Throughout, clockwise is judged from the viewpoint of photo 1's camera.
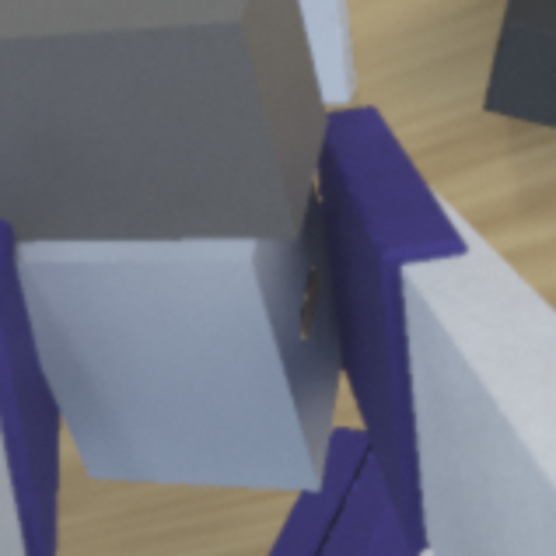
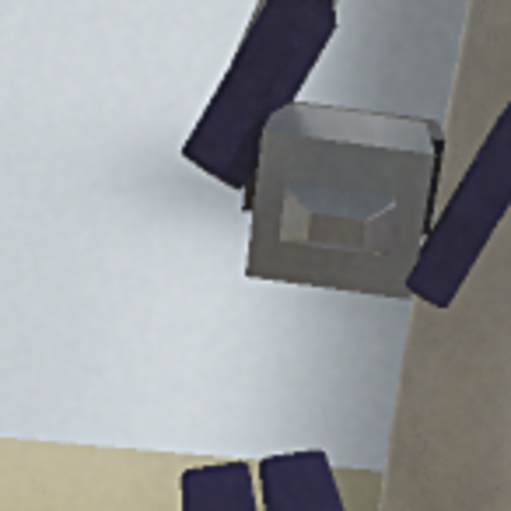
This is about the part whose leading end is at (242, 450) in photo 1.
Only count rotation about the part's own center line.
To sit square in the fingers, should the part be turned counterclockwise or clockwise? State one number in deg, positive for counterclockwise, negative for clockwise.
21
